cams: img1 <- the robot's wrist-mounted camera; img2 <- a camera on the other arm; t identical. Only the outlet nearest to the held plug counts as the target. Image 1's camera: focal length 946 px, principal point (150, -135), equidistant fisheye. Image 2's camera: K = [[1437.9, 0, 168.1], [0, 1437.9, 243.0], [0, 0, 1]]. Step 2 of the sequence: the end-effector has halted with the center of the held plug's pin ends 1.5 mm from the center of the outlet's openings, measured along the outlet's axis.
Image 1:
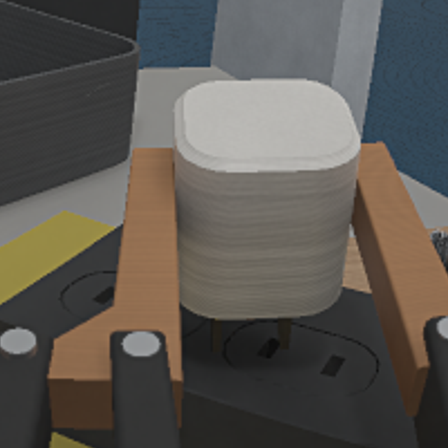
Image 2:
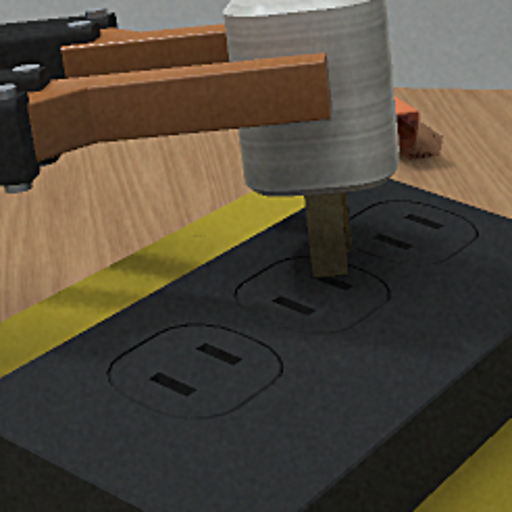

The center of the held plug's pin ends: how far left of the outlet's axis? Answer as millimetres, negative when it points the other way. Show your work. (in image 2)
Bottom at (333, 263), outlet at (313, 293)
Gap along the axis ≈ 1.5 mm
Pushed straight in, it lands at (332, 270)
Its miss has a component of 16.4 px right
Scale that way ≈ 5.54 px/mm
Offset = 16.4 / 5.54 = 3.0 mm
Final answer: -3.0
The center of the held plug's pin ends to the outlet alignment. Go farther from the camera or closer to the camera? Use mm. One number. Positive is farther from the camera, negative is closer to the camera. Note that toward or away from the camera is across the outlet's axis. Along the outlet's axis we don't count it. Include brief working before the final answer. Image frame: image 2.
Image 2: bottom at (333, 263), outlet at (313, 293)
Image 1: bottom at (249, 341), outlet at (301, 357)
Let g be the gap along the axis, d the offset away from image 2's camera, and s the offset to the right in image 2
s ≈ 3.0 mm
In image 2 it looks 5.8 mm out along the axis: 0.89 g + 0.46 d = 5.8
In image 1 it looks -10.2 mm across the axis (right is positive): -0.96 d - 0.27 s = -10.2
Solving: g = 1.5 mm, d = 9.8 mm
Final answer: -9.8
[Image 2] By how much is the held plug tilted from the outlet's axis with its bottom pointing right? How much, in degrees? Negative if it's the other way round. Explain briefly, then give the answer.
Bottom at (333, 263)
30 mm back along its center line: (316, 105)
If it were straight, that would be at (353, 111)
The difference has a component of 37.2 px left
At about 5.7 px/mm, that's 37.2 / 5.7 = 6.5 mm
Its top leans asin(6.5 / 30) = 13° that way, so its bottom points right
Final answer: 13
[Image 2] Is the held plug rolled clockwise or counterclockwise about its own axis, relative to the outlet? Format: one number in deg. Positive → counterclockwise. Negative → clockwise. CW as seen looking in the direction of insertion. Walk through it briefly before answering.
Across its bottom, its midline runs from (316, 265) to (350, 262)
Matched to the outlet, that would run from (318, 262) to (348, 265)
So it's rolled about 28° counterclockwise
Final answer: 28
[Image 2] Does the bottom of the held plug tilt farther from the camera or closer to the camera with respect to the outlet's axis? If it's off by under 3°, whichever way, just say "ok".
closer
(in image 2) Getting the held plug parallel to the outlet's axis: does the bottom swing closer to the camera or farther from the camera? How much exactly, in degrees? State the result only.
farther, 6°
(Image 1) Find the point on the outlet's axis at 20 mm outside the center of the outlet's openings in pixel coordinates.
(318, 266)
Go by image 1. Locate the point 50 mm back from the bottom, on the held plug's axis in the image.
(265, 121)
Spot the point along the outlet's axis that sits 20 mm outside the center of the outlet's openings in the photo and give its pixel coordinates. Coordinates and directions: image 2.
(325, 191)
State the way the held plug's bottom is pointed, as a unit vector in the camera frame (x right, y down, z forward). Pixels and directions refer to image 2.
[0.14, 0.94, 0.31]
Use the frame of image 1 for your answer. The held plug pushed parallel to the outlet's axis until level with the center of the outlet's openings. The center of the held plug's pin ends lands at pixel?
(248, 347)
